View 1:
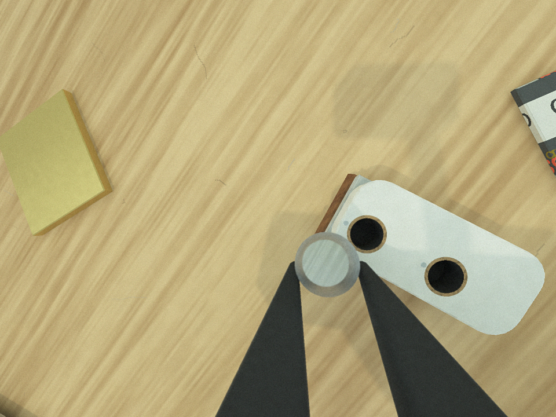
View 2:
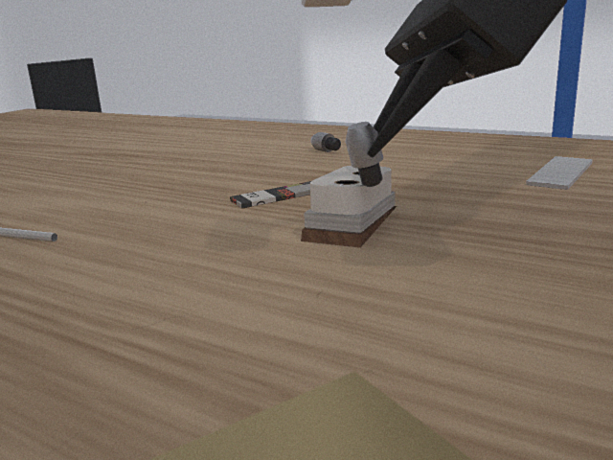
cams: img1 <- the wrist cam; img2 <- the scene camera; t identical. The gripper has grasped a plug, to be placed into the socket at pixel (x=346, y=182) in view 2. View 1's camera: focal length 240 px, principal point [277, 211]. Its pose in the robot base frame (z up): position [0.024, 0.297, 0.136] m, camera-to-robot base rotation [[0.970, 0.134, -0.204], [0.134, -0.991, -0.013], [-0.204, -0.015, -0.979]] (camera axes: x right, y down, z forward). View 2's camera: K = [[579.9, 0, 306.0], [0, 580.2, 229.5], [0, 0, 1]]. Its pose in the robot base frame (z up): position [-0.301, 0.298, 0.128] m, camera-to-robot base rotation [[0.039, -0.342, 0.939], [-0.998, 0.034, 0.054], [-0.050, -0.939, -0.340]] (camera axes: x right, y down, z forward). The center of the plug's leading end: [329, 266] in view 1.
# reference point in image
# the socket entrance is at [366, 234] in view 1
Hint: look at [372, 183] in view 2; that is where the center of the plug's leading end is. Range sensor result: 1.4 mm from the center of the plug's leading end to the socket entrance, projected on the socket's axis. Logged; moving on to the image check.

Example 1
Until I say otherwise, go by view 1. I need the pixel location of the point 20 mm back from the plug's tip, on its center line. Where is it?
[327, 264]
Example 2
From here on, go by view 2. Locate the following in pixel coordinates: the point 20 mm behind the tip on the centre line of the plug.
[365, 151]
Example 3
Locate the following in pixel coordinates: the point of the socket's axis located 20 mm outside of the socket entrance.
[346, 149]
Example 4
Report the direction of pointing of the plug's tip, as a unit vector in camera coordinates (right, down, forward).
[0.27, 0.88, 0.39]
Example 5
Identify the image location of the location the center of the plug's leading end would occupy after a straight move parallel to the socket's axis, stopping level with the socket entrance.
[372, 186]
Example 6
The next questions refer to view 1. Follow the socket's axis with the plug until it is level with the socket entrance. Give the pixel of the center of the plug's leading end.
[329, 265]
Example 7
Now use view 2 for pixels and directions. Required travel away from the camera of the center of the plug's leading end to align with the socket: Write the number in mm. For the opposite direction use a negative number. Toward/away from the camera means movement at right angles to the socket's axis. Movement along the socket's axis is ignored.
12.1
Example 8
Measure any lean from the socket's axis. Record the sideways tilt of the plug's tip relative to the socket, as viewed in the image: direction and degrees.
Right, 14°
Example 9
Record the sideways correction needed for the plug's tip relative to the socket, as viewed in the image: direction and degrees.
Left, 14°
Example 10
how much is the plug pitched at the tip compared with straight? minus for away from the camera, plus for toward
-10°
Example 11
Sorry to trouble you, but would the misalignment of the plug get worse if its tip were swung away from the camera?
Yes
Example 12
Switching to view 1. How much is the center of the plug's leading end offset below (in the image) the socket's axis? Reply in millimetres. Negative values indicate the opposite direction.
13.1
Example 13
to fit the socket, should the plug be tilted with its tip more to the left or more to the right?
left
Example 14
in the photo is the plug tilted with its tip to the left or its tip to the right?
right
